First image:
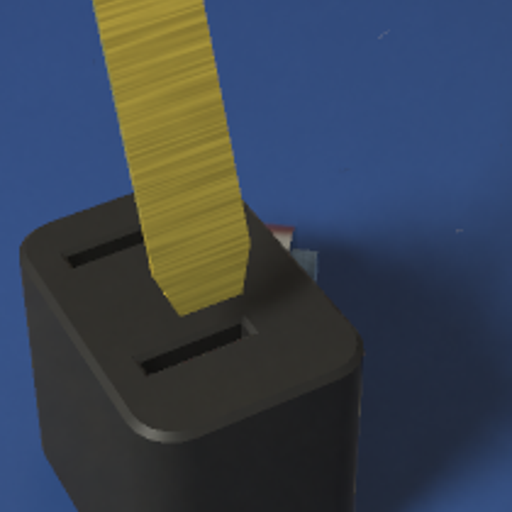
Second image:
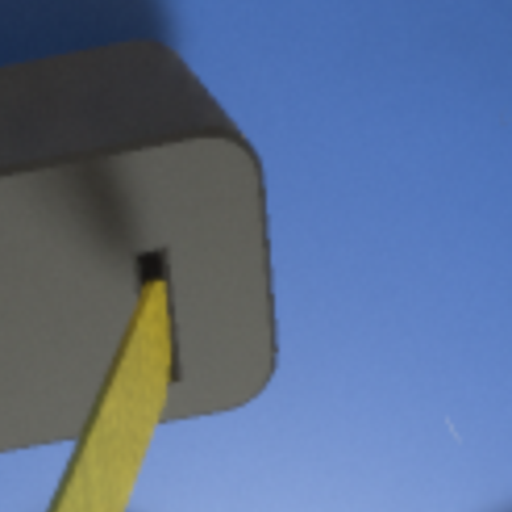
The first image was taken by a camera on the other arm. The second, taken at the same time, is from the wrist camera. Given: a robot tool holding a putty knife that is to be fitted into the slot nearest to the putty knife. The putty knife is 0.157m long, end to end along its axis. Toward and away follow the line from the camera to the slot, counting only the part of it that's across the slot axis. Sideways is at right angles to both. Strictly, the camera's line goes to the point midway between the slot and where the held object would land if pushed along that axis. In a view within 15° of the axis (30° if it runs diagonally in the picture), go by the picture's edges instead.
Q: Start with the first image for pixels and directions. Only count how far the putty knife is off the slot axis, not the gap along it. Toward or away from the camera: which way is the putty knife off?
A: Away from the camera

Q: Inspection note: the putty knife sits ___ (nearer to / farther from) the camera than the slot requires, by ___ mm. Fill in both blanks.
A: Farther from, 1.4 mm

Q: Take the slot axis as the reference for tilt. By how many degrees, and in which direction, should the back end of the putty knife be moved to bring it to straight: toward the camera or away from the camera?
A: 17.9°, toward the camera

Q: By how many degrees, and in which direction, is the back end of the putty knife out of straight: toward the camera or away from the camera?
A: 17.9°, away from the camera

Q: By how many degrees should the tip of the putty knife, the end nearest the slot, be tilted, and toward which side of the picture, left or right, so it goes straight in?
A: 9.3° to the left

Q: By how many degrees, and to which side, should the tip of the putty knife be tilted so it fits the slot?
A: 9.3° to the left

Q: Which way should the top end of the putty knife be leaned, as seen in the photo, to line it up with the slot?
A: Right

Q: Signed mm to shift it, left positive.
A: 2.6 mm

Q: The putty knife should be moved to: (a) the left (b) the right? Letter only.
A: a

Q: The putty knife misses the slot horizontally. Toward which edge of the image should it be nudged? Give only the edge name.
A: left
